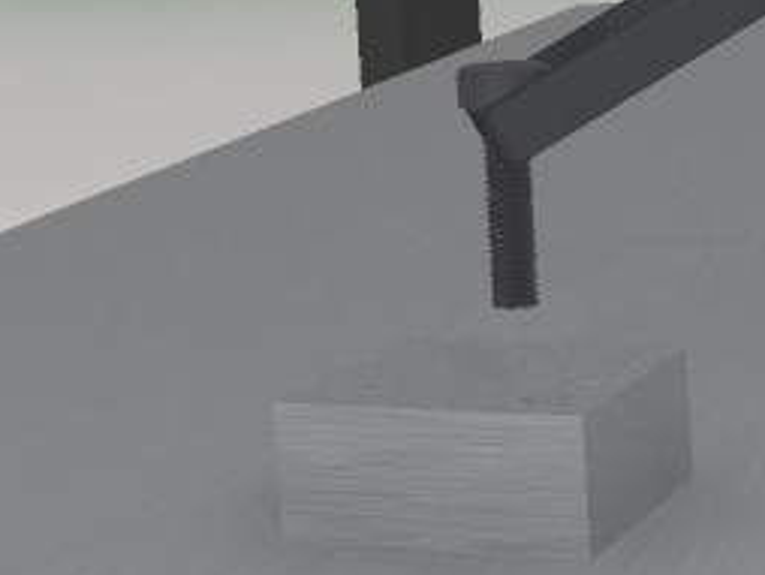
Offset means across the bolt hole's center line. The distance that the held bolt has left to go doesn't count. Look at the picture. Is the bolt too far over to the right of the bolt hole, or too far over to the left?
left

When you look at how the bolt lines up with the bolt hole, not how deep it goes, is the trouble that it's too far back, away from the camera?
No

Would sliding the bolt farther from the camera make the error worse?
No

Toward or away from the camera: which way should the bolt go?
Away from the camera
